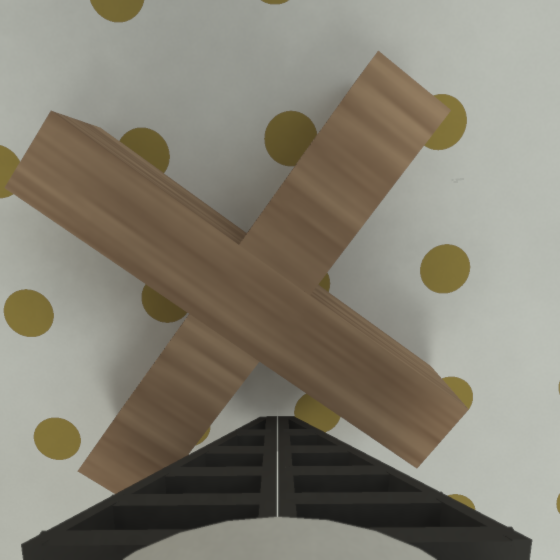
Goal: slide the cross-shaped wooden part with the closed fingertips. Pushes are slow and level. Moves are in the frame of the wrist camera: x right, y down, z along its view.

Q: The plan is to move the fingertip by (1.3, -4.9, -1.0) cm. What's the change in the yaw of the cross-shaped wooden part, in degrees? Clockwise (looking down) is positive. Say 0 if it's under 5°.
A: -38

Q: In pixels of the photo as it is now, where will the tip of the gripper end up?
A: (333, 245)

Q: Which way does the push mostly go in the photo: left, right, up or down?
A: up

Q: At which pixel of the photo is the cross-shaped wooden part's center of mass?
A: (252, 291)

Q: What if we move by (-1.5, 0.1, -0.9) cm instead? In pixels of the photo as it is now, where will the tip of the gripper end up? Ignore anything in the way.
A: (212, 468)

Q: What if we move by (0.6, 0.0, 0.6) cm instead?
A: (300, 438)

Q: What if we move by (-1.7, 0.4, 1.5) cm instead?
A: (215, 444)

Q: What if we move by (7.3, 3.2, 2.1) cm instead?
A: (526, 531)

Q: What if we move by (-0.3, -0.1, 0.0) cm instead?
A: (266, 445)
